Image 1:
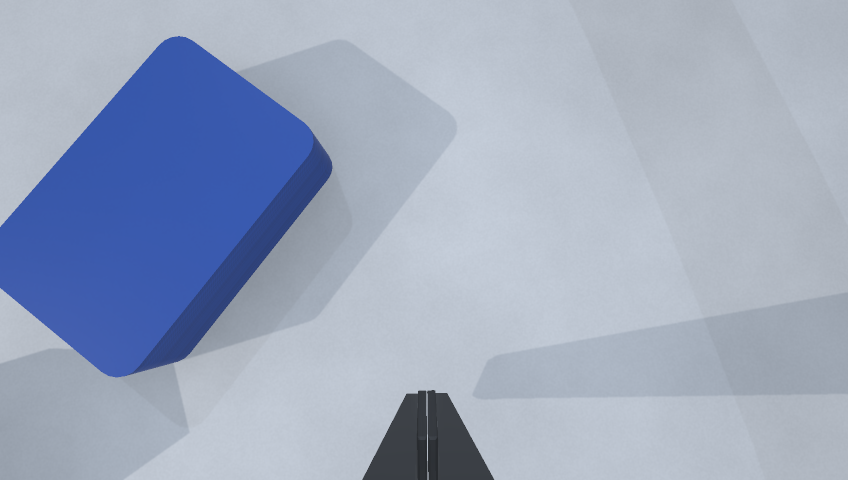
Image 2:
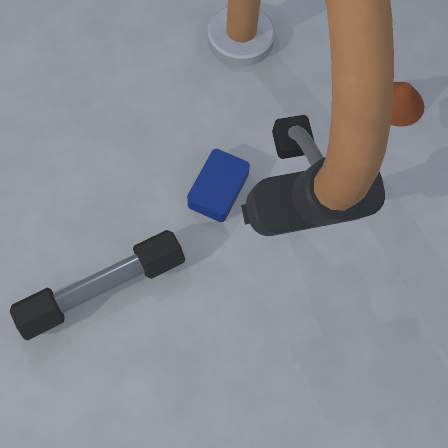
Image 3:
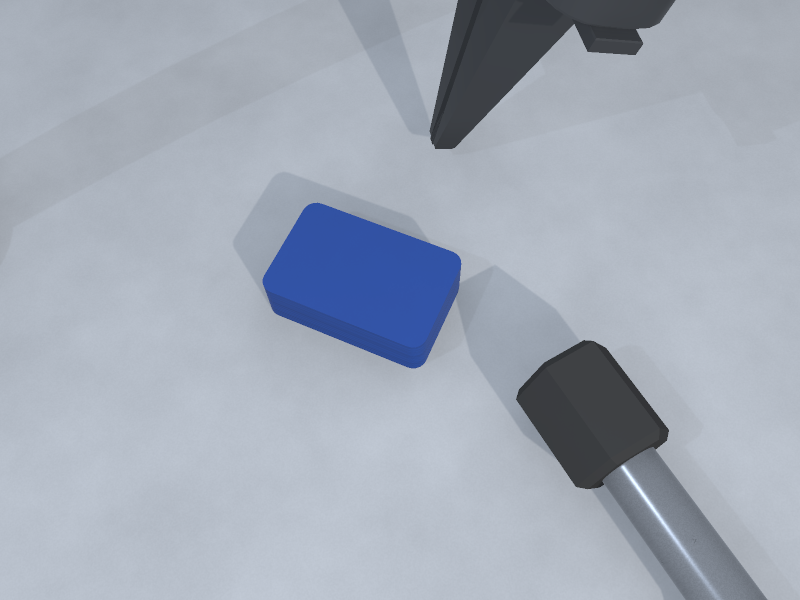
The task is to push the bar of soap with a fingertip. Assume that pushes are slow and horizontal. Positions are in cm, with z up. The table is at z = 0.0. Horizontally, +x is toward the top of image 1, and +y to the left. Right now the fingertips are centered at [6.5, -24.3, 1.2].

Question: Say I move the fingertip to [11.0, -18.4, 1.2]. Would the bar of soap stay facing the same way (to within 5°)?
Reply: Yes

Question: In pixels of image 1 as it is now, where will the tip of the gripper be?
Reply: [214, 237]

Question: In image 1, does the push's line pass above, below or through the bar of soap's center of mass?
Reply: Through it
